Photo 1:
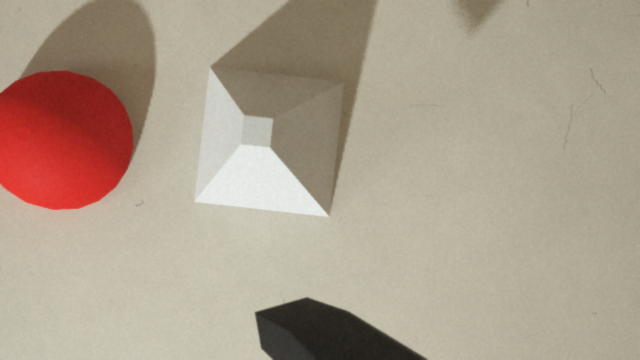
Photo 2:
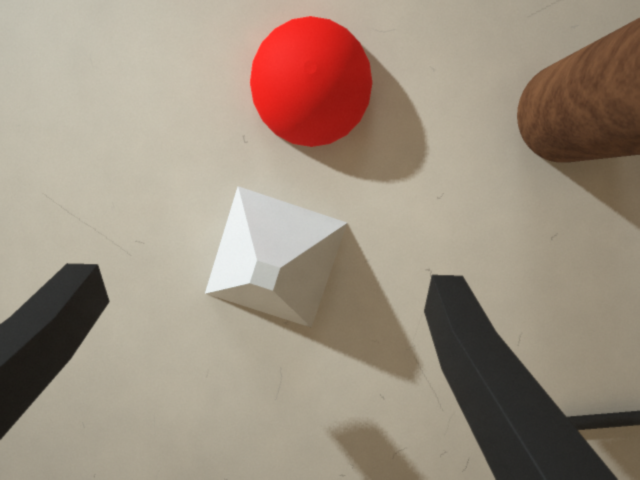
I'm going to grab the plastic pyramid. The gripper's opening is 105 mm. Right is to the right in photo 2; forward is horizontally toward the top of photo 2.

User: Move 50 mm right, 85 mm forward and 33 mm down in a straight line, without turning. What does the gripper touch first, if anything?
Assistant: The cylinder
